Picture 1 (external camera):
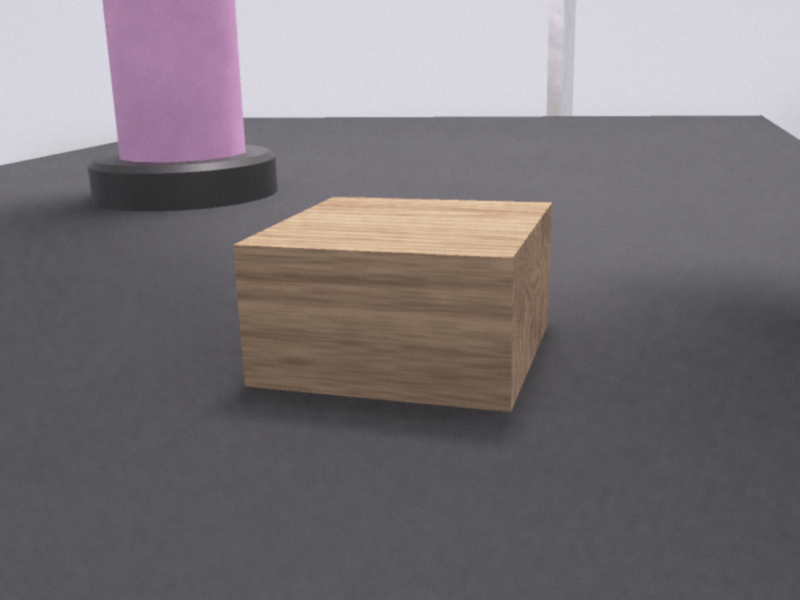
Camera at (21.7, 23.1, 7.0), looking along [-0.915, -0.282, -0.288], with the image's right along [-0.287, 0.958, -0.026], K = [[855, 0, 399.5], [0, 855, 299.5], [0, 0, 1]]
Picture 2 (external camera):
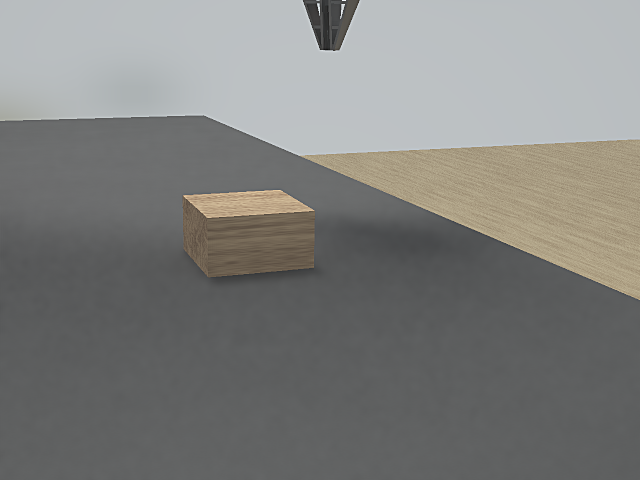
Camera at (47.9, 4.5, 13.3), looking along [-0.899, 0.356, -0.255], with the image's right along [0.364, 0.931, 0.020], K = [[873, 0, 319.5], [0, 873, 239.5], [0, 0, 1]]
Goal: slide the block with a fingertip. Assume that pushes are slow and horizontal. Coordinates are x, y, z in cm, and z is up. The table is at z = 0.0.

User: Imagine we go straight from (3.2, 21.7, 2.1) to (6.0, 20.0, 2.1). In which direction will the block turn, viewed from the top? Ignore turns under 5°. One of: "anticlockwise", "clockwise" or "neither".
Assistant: clockwise
